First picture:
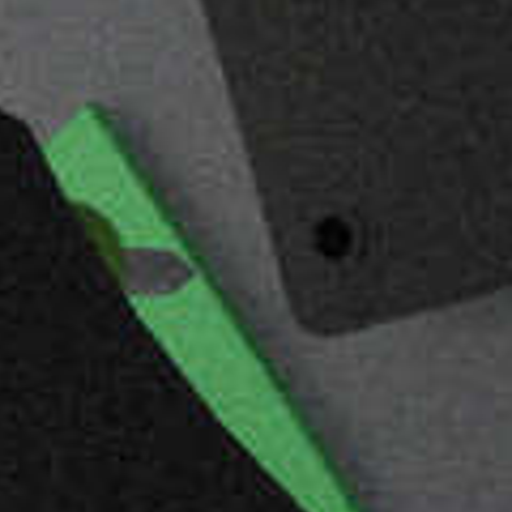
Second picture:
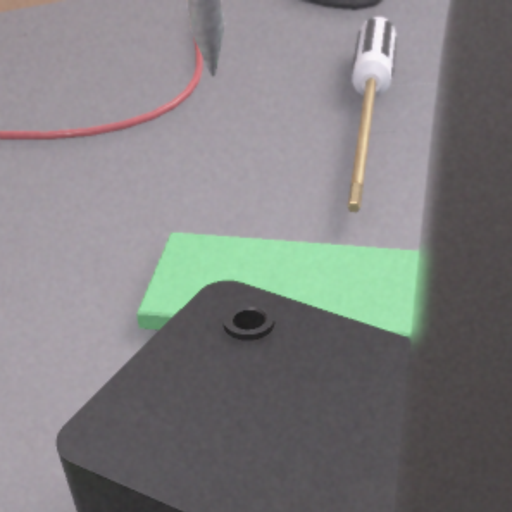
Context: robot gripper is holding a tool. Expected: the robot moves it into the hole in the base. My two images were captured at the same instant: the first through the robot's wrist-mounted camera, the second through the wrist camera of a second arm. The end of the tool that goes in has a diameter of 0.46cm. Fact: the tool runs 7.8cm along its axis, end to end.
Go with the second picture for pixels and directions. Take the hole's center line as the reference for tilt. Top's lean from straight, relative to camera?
6.9° toward the camera.
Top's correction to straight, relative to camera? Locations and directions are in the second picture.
6.9° away from the camera.
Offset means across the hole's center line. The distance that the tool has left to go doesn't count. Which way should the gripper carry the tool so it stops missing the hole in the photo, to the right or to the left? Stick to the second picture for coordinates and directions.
It should carry it to the right.
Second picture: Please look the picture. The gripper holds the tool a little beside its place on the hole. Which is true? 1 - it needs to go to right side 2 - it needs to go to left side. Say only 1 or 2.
1
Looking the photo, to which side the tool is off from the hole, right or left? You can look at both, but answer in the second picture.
Left
